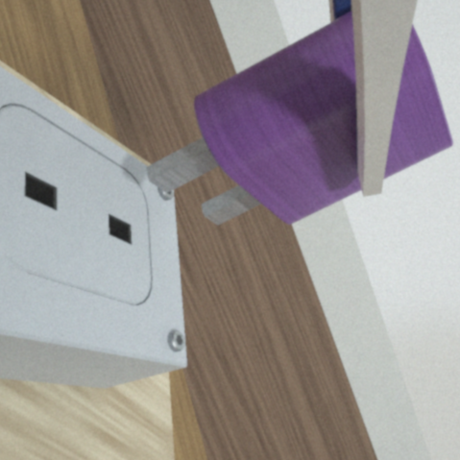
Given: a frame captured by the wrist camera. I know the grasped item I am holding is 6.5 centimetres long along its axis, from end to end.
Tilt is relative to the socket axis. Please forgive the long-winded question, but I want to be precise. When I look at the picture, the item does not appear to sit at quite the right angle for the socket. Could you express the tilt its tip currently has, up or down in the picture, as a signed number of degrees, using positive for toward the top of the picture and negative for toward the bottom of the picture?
-8°
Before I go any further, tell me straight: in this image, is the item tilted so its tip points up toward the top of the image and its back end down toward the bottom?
No
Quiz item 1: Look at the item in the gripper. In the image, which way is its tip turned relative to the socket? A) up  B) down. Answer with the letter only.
B
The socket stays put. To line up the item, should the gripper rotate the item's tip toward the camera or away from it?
Rotate the tip 5° away from the camera.
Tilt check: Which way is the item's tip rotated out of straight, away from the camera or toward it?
The tip is rotated 5° toward the camera.
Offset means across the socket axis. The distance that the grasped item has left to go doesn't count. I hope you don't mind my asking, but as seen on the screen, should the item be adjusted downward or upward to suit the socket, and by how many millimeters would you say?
Upward, 5 mm
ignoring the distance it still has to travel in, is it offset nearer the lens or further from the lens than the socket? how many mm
further from the lens, 22 mm
